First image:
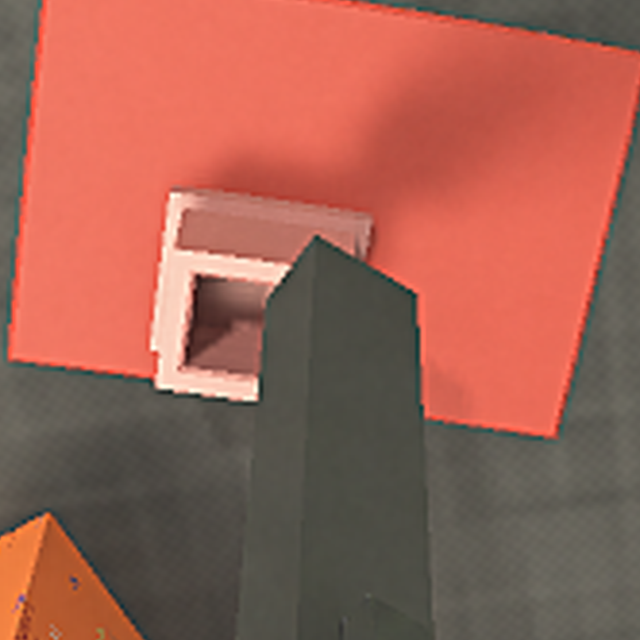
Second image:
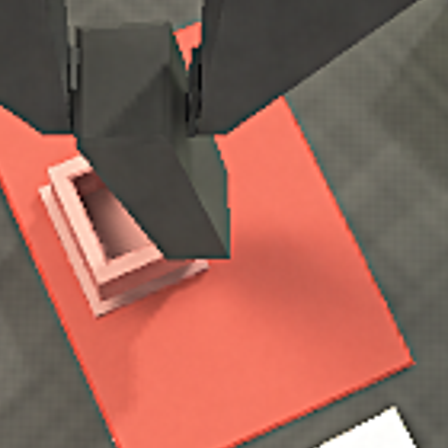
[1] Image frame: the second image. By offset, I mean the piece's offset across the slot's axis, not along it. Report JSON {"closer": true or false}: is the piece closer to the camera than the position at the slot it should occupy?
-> {"closer": true}
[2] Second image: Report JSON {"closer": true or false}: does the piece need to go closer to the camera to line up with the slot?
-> {"closer": false}
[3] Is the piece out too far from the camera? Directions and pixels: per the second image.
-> No
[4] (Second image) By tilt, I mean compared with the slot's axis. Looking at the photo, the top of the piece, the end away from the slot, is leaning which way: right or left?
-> left
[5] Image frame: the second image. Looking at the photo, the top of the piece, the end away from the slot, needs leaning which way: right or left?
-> right
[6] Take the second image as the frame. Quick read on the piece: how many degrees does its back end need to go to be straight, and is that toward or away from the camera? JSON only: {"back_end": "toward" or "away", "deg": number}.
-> {"back_end": "away", "deg": 4.8}
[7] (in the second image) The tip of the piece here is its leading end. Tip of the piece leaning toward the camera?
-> No
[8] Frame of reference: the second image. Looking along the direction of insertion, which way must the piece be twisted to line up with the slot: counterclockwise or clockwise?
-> counterclockwise
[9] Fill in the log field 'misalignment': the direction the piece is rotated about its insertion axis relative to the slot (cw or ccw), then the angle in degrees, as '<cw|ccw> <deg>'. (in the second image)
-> cw 24.1
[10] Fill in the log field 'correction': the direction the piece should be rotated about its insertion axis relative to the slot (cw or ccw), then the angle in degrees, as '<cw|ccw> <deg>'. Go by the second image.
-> ccw 24.1
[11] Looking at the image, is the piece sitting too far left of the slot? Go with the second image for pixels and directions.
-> No
